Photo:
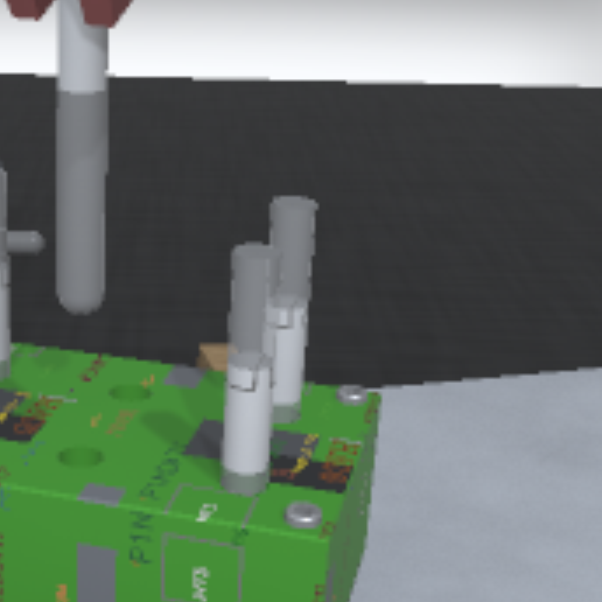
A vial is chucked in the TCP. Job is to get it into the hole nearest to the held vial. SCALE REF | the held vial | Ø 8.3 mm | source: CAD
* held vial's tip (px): [80, 312]
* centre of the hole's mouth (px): [80, 457]
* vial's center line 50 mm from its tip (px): [82, 27]
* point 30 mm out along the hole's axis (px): [81, 307]
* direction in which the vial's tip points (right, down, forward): [-0.01, 0.91, 0.42]
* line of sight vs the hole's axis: 63°
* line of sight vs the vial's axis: 69°
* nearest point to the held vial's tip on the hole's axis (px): [81, 312]
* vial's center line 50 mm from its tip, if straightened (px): [81, 26]
